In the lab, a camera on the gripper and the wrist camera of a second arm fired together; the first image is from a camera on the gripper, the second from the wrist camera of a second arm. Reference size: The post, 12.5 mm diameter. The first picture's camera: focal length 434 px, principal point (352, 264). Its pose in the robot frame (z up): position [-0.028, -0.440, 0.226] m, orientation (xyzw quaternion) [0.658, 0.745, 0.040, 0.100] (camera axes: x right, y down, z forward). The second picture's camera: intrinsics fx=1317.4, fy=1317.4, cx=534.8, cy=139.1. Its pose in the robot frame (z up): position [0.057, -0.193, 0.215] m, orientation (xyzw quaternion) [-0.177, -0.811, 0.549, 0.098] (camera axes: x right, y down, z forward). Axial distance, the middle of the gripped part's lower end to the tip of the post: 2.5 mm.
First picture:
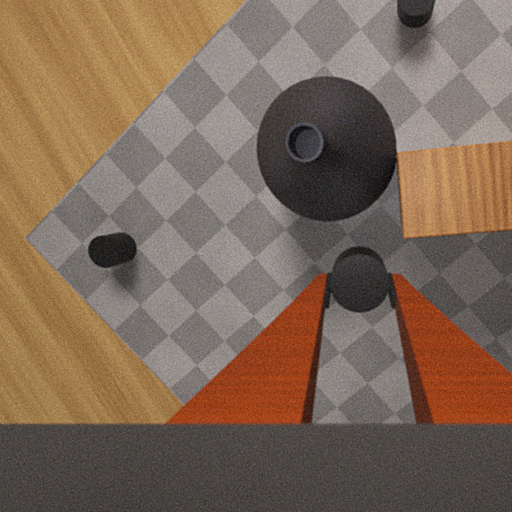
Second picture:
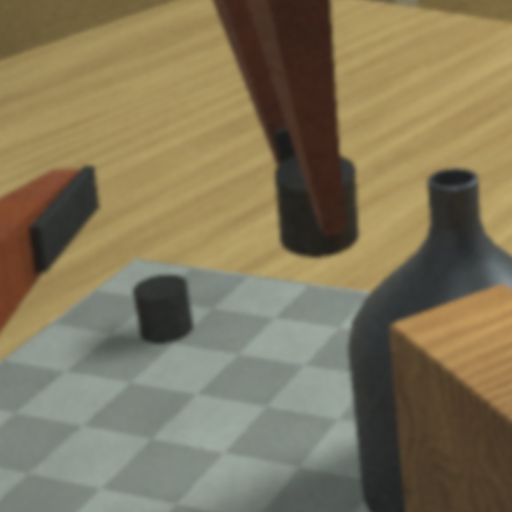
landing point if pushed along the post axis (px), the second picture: (320, 248)
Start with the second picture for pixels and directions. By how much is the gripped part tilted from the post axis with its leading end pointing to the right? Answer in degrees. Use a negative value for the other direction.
-2
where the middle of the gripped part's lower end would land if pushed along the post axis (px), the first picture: (359, 270)
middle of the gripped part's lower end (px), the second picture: (319, 237)
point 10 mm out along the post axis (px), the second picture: (450, 139)
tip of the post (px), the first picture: (304, 142)
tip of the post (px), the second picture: (452, 177)
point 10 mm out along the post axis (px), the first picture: (297, 139)
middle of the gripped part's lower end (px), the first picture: (358, 272)
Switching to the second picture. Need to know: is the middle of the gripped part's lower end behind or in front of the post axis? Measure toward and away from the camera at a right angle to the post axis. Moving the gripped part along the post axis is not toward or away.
in front
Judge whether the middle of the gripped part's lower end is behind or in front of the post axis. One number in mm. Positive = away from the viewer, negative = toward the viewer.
-32
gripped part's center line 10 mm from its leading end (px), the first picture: (359, 279)
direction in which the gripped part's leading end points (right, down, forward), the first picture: [0.00, -0.19, 0.98]
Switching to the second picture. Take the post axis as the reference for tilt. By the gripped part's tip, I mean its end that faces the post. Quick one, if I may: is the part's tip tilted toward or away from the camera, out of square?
Away
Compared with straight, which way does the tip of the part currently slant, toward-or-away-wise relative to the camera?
Away from the camera
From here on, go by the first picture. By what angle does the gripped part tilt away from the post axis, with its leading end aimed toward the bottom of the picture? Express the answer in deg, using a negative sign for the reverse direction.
0
